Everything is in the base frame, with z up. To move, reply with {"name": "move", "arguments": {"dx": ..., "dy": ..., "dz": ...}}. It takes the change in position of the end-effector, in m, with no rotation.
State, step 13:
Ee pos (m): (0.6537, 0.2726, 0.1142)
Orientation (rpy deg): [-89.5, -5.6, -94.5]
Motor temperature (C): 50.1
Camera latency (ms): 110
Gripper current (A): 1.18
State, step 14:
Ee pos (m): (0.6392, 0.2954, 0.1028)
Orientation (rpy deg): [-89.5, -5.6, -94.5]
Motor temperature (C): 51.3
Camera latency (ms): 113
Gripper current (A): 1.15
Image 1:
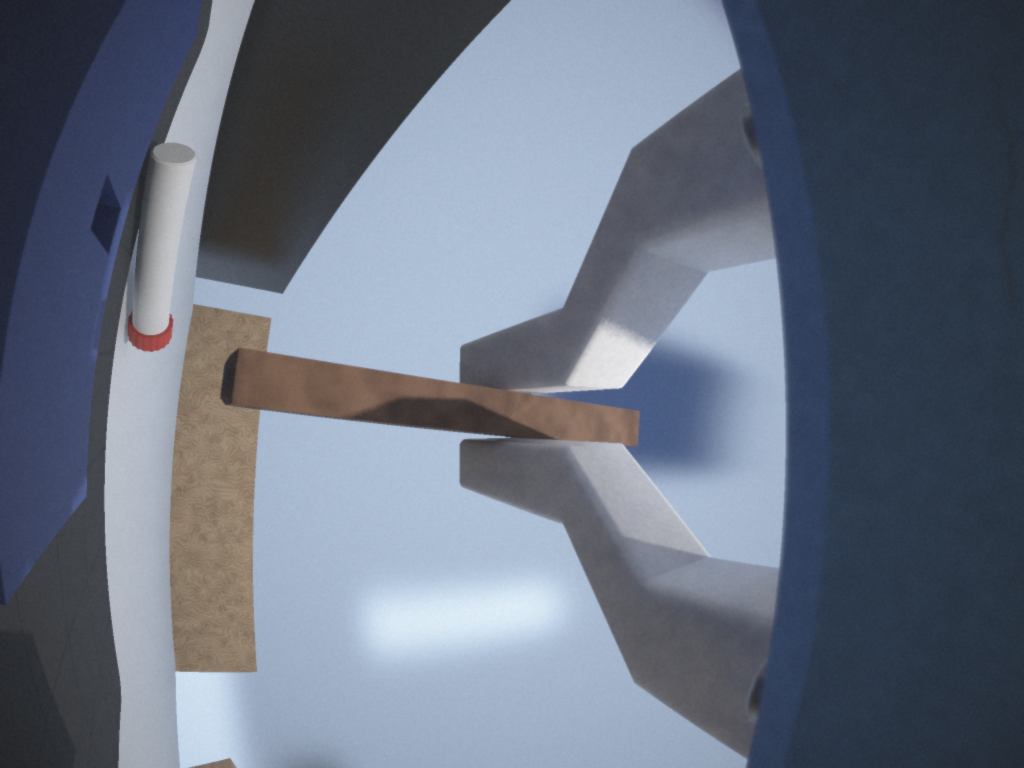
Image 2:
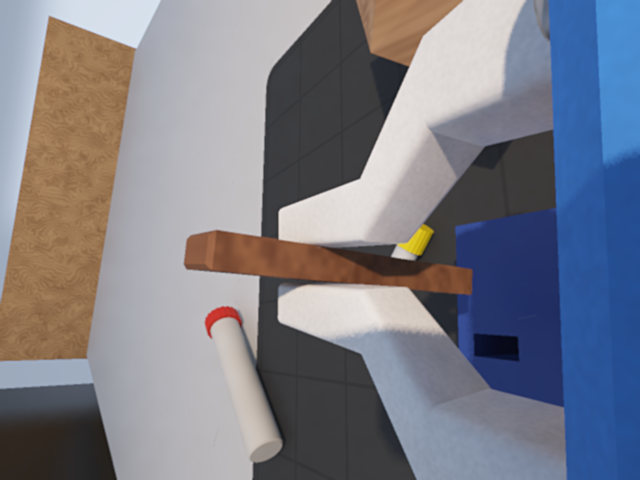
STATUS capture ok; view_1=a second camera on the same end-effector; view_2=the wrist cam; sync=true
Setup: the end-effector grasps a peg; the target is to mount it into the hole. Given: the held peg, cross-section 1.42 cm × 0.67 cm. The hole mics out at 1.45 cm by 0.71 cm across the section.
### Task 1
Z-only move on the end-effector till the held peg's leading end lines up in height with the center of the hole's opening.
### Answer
{"name": "move", "arguments": {"dx": 0.0000, "dy": 0.0000, "dz": -0.0208}}

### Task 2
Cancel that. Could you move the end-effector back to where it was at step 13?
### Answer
{"name": "move", "arguments": {"dx": 0.0145, "dy": -0.0228, "dz": 0.0114}}

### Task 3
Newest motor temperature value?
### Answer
51.3 C
